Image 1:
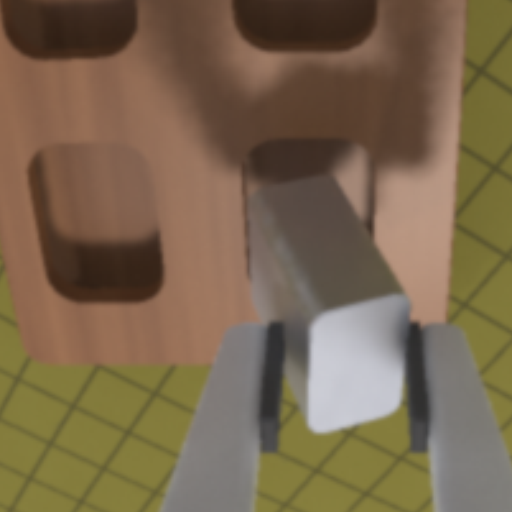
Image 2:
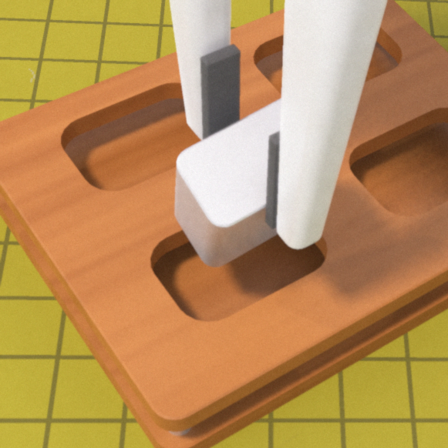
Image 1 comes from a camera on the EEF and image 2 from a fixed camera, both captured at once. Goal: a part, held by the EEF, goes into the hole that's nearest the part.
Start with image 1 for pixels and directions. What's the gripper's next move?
Swing the part's rear end 21° left and 7° to the near side, pivoting on its leading end. Then guide it straight in.

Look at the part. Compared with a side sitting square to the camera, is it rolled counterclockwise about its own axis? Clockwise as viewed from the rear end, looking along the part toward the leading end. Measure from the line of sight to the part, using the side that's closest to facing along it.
No

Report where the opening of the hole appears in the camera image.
(309, 224)

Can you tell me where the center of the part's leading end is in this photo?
(293, 242)

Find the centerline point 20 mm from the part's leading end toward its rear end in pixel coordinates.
(334, 321)

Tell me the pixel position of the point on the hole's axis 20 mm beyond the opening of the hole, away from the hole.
(305, 287)

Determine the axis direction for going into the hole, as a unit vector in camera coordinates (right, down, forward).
[0.00, -0.59, 0.81]

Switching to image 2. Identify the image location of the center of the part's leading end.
(246, 207)

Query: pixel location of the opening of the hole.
(240, 254)

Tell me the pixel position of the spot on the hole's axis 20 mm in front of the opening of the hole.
(240, 192)

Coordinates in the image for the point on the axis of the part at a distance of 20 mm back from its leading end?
(254, 177)

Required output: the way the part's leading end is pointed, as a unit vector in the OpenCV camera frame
[-0.18, 0.26, 0.95]

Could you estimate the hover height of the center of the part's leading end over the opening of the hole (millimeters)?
11 mm

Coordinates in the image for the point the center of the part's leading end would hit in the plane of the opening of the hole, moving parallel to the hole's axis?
(245, 240)

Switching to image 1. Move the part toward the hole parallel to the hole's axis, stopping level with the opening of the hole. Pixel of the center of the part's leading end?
(295, 210)

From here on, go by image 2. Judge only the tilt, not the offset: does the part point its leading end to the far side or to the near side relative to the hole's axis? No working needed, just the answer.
Far side
